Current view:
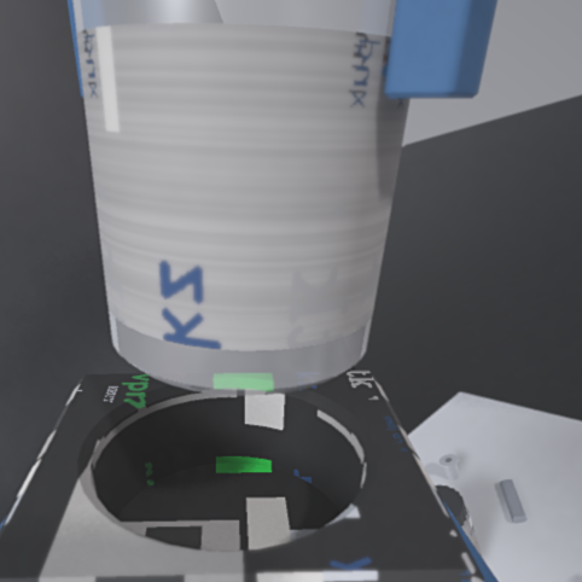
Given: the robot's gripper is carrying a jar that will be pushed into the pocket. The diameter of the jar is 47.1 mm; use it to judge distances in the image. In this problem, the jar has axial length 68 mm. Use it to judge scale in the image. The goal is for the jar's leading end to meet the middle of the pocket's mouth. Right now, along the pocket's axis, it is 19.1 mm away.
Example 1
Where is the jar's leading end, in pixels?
x=239, y=340

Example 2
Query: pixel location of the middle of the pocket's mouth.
x=228, y=443

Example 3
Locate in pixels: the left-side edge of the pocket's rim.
x=92, y=444

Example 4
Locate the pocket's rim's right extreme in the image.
x=363, y=441

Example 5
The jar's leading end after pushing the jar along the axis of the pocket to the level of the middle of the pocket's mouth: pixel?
x=240, y=425

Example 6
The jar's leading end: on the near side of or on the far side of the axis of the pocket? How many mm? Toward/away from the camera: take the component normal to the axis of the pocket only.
Far side, 7 mm

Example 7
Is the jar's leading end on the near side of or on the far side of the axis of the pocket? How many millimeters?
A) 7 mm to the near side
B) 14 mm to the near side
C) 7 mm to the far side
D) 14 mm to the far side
C

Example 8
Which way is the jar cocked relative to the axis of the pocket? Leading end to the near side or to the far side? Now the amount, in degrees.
0°

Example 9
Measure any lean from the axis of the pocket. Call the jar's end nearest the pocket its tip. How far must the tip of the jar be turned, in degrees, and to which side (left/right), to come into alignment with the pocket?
2 degrees, right

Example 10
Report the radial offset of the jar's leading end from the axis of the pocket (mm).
7 mm
